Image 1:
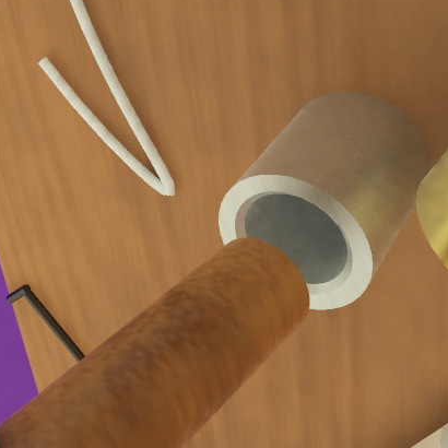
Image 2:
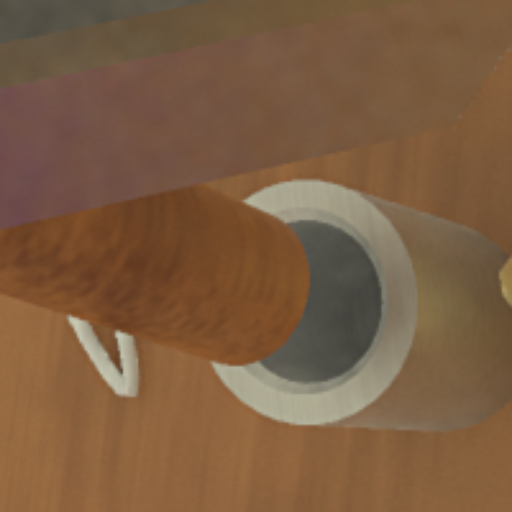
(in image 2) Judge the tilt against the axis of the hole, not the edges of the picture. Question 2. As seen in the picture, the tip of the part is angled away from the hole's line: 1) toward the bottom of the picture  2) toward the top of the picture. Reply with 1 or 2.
1

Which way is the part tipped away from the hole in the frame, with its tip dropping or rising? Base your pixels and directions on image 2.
dropping

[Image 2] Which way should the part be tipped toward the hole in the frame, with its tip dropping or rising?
rising

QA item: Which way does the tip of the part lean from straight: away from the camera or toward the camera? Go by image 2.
The tip leans 5° toward the camera.

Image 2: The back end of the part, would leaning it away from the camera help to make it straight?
No
